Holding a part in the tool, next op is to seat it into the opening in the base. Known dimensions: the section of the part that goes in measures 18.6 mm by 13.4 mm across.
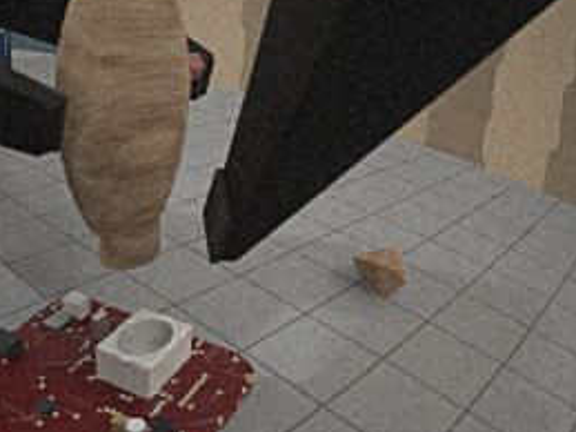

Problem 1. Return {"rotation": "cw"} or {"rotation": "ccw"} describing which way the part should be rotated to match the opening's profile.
{"rotation": "ccw"}
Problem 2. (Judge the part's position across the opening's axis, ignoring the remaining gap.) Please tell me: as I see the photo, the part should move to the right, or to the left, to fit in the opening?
To the right
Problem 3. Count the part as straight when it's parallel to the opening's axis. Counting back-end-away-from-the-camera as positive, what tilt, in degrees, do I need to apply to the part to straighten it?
-5 degrees
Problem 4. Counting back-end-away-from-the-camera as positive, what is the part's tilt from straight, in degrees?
5 degrees
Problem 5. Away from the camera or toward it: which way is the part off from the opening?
away
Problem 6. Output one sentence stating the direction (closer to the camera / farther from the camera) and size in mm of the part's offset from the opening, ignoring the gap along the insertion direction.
The part is 3.2 mm farther from the camera.
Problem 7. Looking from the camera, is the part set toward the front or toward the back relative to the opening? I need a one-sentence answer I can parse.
It is set toward the back.
